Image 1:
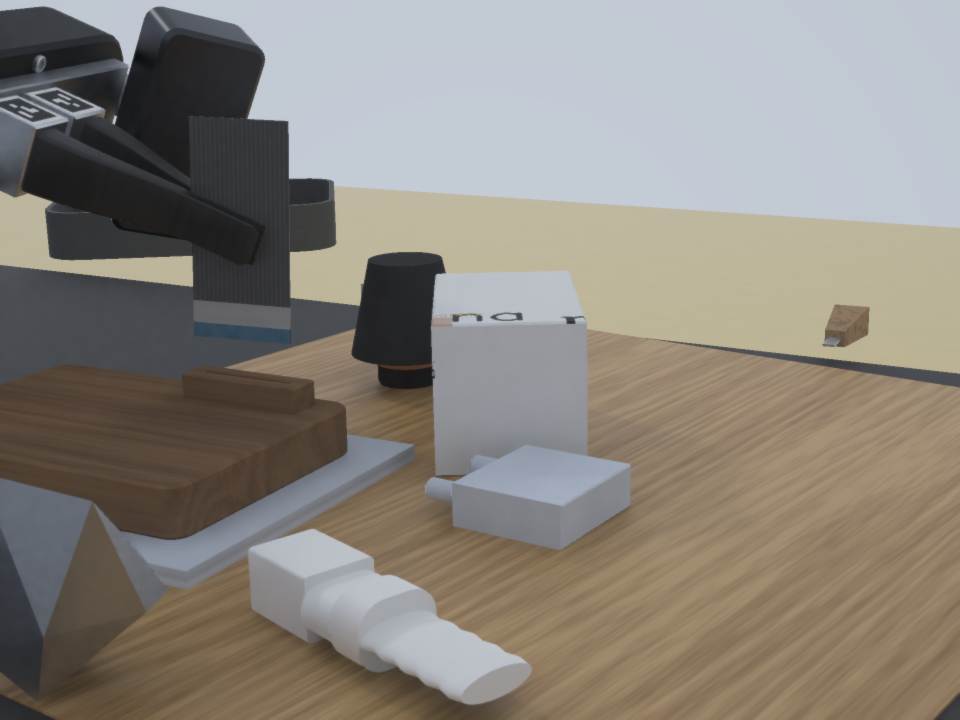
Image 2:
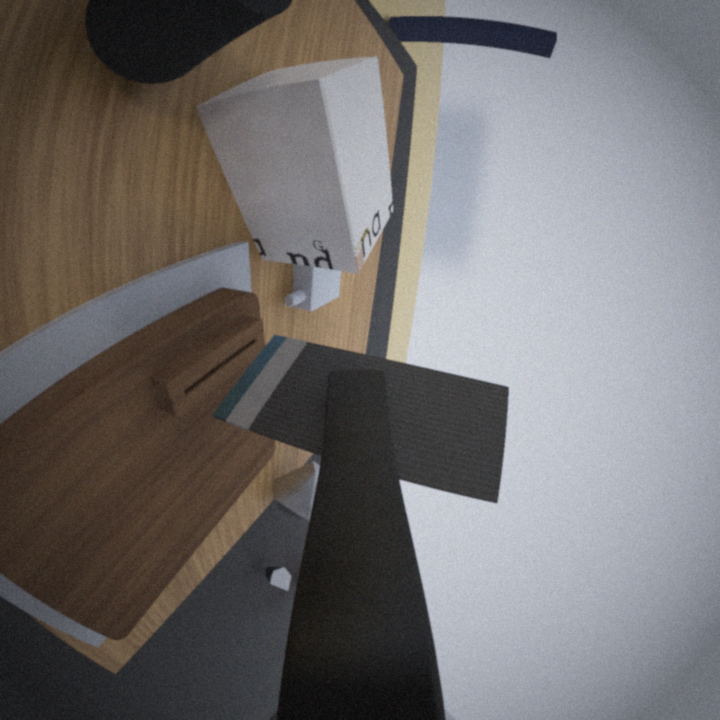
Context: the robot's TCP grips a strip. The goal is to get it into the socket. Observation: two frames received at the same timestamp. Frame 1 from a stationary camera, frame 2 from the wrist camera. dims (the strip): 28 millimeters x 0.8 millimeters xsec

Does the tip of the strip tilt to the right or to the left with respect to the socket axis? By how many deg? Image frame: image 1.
Left, 2°
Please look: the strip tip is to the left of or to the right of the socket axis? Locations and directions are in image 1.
Left
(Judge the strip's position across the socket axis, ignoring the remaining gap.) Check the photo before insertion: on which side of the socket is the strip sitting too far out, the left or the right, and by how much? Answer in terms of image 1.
The left, 1 mm
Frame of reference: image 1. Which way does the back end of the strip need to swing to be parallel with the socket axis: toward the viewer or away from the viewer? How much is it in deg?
0°
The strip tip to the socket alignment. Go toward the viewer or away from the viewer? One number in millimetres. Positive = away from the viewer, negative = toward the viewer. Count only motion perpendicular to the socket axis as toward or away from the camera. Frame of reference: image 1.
-3
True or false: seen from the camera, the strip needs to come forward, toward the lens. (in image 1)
True
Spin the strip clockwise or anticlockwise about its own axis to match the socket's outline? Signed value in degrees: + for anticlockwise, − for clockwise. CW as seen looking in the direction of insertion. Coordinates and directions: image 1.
-13
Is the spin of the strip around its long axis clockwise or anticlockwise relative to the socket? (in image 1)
Anticlockwise
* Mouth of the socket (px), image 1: (247, 376)
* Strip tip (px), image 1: (242, 339)
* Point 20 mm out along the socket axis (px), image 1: (242, 304)
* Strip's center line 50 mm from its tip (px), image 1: (238, 154)
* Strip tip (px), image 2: (245, 372)
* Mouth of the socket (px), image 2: (223, 363)
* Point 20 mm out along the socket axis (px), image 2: (286, 385)
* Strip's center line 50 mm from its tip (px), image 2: (460, 428)
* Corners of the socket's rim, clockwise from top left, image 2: (185, 390), (255, 338), (256, 342), (186, 395)
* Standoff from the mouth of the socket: 10 mm
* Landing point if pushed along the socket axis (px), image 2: (217, 362)
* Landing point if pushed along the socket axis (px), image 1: (244, 374)
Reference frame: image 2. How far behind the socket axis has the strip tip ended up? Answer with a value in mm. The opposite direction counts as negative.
-3
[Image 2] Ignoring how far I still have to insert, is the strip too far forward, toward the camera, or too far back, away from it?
It's too far forward.
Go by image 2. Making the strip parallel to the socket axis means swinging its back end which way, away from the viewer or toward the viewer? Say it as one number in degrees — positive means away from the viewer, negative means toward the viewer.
0
